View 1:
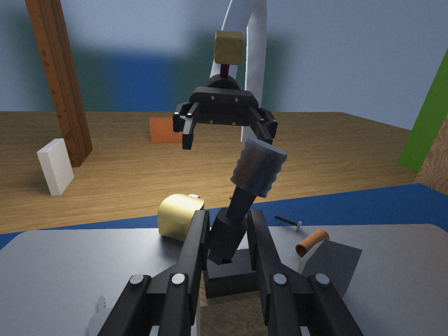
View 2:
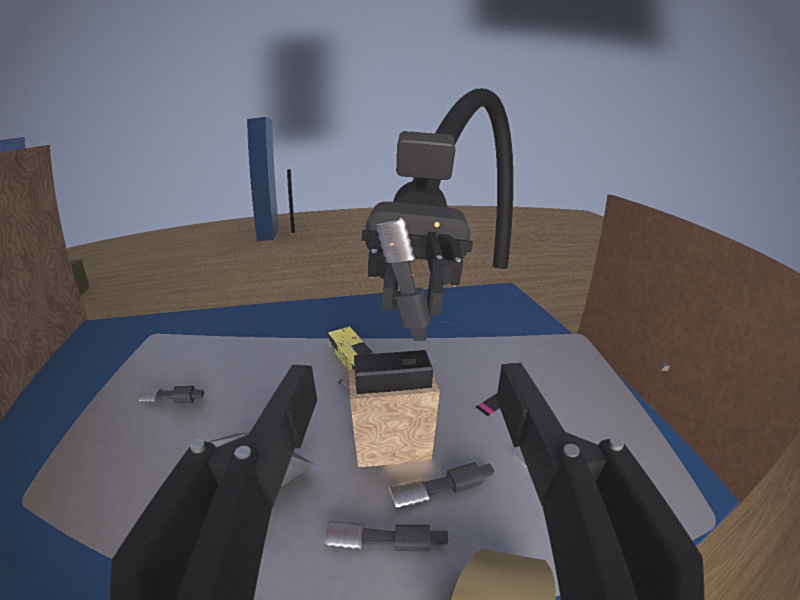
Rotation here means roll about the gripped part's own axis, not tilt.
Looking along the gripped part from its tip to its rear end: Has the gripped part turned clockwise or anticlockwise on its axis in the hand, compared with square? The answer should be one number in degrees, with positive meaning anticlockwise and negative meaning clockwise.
21

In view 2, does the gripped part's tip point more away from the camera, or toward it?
Away

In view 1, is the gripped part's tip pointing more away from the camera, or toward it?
Away

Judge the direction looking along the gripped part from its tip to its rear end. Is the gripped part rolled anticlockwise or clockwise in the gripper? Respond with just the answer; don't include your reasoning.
Anticlockwise
